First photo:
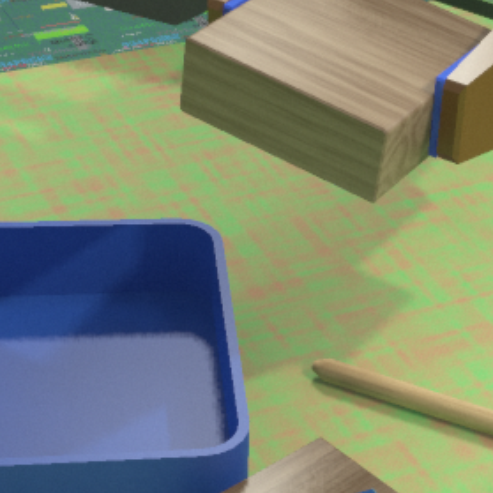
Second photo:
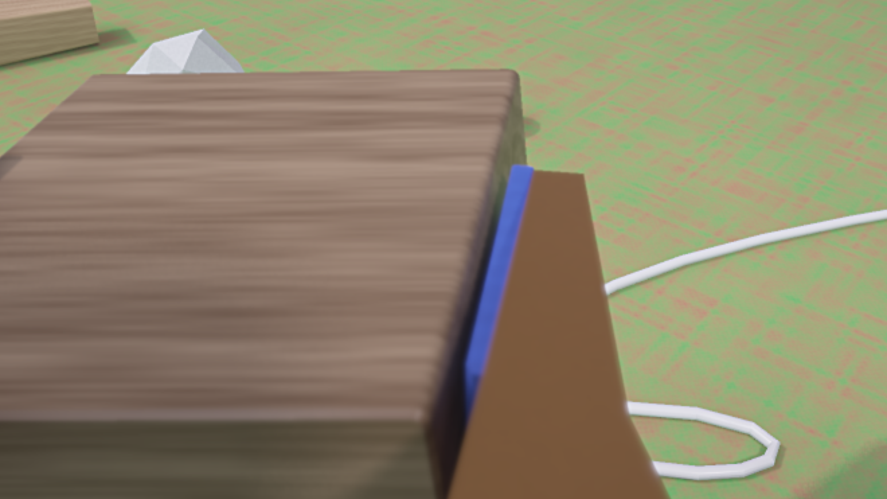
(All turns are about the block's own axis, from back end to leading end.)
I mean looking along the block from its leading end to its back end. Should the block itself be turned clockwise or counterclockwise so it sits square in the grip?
Counterclockwise
